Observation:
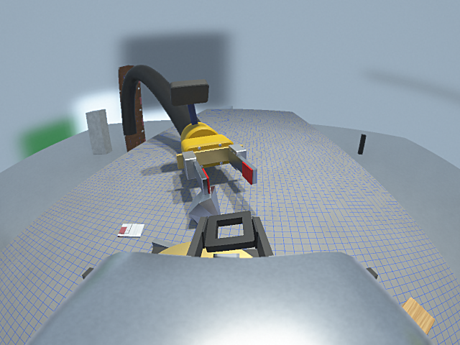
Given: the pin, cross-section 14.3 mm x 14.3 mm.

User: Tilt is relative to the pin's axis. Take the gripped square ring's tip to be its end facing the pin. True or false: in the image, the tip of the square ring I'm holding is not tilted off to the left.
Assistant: True

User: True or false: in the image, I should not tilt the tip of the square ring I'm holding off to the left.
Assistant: False

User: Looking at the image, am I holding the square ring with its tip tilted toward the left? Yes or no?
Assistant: No

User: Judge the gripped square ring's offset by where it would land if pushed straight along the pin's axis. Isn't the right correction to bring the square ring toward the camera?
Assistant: Yes

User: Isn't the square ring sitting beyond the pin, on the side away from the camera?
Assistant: Yes

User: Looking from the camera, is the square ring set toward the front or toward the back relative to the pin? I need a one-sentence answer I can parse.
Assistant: It is set toward the back.

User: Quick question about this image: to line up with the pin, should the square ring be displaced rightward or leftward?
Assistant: It should be displaced leftward.

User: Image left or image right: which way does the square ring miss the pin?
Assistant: Image right
